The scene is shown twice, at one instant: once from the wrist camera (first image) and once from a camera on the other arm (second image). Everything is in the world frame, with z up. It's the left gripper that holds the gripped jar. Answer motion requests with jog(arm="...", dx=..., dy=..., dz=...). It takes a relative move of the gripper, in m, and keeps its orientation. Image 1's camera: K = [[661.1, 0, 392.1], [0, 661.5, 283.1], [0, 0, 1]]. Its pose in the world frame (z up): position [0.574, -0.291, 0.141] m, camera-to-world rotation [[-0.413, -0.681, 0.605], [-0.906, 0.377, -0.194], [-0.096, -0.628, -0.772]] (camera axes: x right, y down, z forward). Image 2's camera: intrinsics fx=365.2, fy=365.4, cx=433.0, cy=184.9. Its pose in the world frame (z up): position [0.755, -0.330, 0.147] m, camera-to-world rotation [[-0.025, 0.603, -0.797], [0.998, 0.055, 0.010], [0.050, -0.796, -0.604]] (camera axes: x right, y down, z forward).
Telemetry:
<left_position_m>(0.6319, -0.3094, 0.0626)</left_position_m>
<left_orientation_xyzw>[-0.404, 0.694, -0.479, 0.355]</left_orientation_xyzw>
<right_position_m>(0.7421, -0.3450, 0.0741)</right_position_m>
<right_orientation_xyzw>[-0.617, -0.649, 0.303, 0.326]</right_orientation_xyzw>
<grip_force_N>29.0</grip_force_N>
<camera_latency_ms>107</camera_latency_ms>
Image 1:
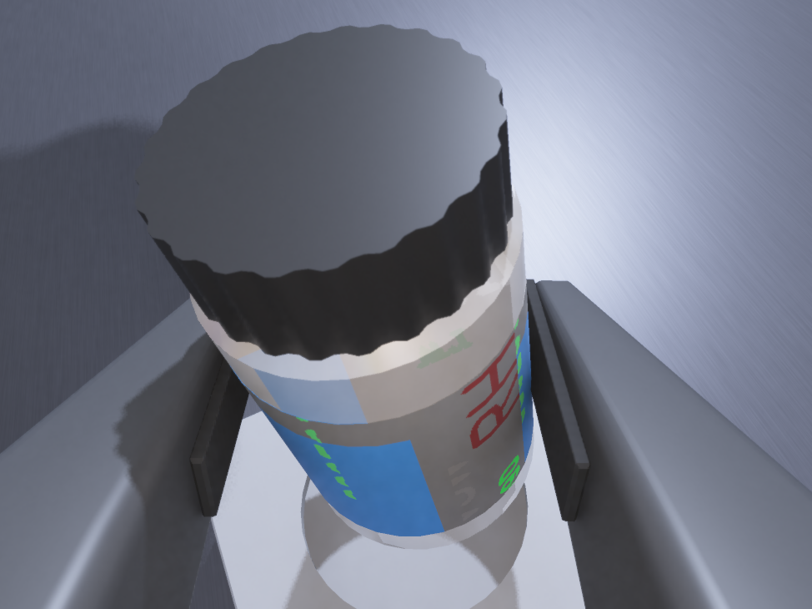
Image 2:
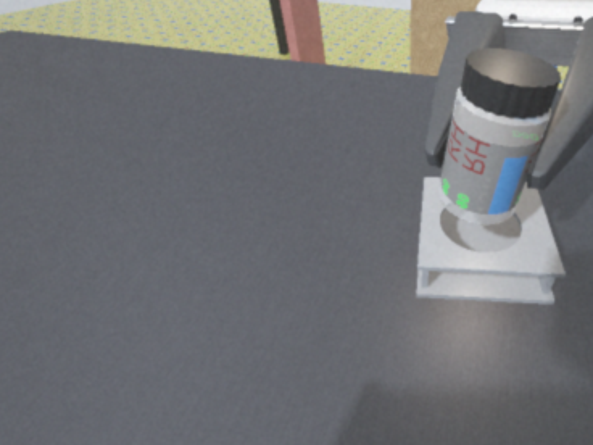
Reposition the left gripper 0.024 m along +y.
jog(arm="left", dx=0.0000, dy=0.0240, dz=0.0000)

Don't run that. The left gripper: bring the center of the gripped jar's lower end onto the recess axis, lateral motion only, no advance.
jog(arm="left", dx=-0.0022, dy=0.0042, dz=0.0000)
